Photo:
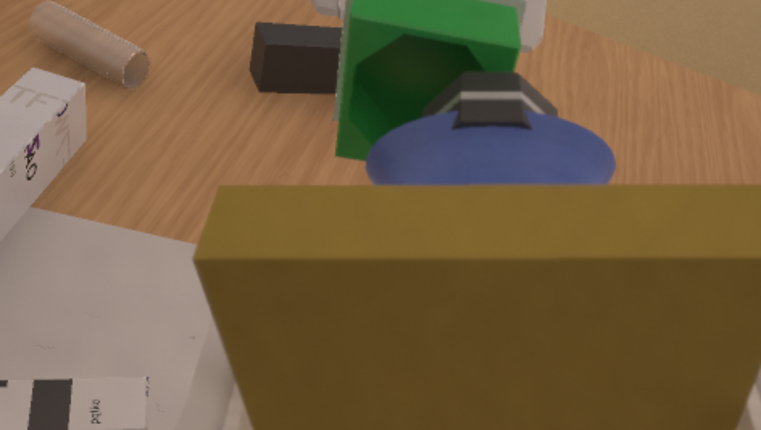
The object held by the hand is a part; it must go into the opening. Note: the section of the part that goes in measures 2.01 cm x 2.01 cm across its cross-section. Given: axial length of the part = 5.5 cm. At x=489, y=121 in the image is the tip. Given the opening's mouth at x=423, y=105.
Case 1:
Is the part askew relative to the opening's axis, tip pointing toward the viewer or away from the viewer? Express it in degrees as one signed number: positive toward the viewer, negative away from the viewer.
1
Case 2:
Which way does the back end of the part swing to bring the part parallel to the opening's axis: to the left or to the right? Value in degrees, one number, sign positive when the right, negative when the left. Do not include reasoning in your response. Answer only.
1
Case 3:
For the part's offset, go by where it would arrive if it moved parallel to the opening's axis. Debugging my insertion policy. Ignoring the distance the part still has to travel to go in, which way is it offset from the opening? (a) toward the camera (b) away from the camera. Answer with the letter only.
b
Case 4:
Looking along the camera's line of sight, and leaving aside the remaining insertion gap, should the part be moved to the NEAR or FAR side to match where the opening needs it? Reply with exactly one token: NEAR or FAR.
NEAR
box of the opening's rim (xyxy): [348, 35, 497, 166]
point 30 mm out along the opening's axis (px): x=417, y=230
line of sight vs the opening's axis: 31°
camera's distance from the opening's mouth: 12.6 cm
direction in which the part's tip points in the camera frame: [-0.01, -0.71, 0.71]
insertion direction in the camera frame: [-0.03, -0.69, 0.72]
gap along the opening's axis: 1 mm
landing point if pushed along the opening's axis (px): x=489, y=116
